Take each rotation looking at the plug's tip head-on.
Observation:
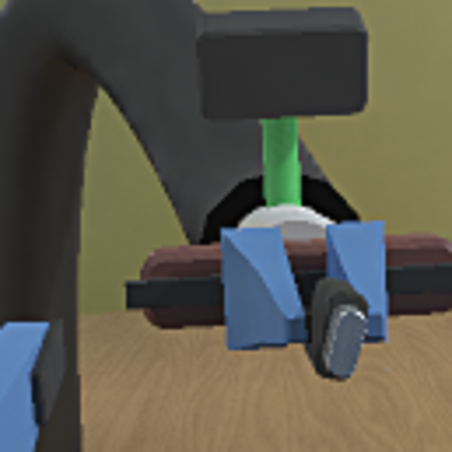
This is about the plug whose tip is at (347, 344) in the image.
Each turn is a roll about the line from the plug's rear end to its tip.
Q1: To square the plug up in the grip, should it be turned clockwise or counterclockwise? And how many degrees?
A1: Counterclockwise, 16°
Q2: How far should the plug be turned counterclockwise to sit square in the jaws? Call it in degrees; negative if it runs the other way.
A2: 16
